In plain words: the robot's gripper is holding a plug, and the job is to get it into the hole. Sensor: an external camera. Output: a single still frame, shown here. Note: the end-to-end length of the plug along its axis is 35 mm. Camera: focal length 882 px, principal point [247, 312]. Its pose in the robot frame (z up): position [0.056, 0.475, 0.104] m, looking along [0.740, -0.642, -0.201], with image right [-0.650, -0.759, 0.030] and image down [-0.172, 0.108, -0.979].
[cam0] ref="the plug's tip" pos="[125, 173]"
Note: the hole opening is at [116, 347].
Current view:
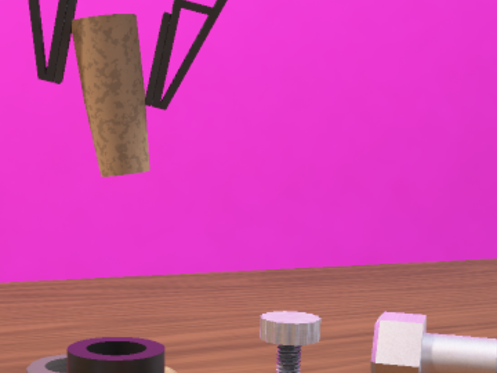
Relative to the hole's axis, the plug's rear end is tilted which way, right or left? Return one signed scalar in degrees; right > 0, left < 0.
-8

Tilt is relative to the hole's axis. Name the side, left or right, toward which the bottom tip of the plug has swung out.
right

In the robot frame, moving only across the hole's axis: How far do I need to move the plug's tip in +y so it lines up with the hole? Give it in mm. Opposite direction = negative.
+2.9

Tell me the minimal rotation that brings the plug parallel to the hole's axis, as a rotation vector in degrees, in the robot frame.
[7, -4, 0]

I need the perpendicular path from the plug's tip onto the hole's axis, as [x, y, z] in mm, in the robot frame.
[-0.7, 2.9, 0.0]

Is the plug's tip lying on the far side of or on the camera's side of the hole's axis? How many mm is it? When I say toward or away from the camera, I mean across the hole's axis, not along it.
2.2 mm to the far side

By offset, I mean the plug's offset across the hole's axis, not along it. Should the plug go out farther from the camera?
No

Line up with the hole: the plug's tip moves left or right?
left

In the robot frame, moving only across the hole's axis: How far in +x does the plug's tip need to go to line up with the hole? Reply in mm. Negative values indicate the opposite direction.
-0.7
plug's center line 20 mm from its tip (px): [113, 85]
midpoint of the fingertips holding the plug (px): [103, 94]
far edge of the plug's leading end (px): [125, 171]
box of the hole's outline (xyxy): [86, 340, 146, 355]
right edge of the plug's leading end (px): [149, 170]
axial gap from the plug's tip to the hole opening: 41.7 mm
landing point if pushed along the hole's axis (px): [125, 345]
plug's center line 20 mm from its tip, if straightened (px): [125, 85]
